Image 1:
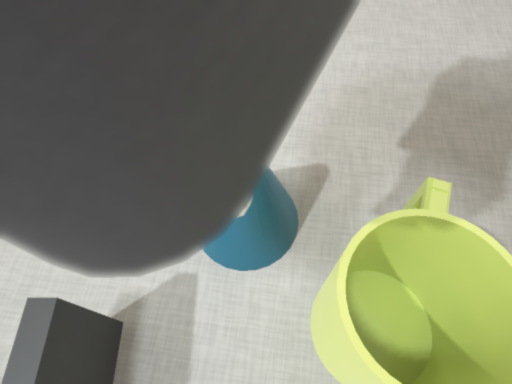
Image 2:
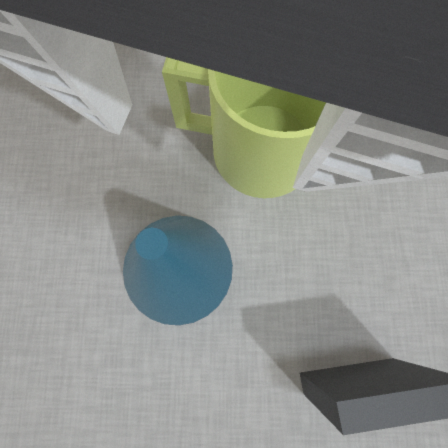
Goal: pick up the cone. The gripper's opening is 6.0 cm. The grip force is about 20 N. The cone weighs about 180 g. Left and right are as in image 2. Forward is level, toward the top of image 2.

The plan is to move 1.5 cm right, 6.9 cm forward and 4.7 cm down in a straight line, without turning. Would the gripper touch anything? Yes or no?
No
